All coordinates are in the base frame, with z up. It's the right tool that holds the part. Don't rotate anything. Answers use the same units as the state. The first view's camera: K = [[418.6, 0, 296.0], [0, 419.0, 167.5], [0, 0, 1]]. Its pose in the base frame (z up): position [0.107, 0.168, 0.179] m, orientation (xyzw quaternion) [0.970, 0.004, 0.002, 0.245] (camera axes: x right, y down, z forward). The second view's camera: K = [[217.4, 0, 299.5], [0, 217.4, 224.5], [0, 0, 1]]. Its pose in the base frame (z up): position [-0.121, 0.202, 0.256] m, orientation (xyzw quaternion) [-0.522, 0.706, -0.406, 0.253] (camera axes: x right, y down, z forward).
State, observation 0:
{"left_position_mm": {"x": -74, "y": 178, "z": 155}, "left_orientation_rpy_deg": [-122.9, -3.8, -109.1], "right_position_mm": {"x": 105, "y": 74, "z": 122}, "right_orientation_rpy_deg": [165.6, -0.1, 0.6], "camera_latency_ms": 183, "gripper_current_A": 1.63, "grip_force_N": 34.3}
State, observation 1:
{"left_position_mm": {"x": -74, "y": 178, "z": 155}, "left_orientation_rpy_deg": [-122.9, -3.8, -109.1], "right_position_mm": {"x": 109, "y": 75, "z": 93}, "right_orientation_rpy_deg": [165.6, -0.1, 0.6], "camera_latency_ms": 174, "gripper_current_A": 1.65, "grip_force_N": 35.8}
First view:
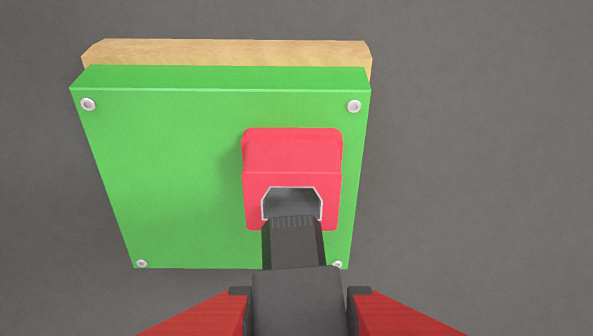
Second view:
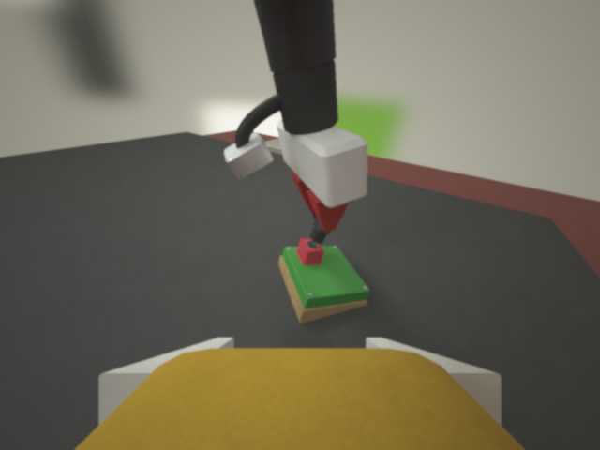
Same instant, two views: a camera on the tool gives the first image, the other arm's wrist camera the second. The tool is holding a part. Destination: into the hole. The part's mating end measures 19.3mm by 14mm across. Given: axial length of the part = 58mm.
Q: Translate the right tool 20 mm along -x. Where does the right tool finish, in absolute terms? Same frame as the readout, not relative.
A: {"x": 89, "y": 75, "z": 93}
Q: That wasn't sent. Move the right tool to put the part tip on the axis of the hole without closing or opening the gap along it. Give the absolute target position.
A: {"x": 109, "y": 77, "z": 93}
